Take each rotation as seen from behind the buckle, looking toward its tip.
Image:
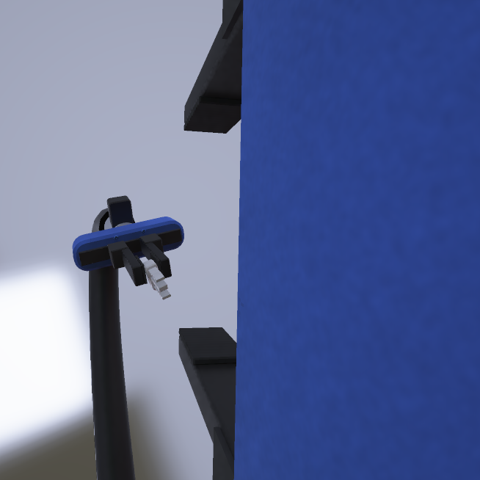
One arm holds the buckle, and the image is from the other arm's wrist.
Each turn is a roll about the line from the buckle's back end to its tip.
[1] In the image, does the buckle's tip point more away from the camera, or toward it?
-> toward
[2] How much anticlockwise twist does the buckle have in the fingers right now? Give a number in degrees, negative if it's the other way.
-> -9
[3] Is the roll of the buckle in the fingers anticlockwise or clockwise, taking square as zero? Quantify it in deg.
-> 9° clockwise
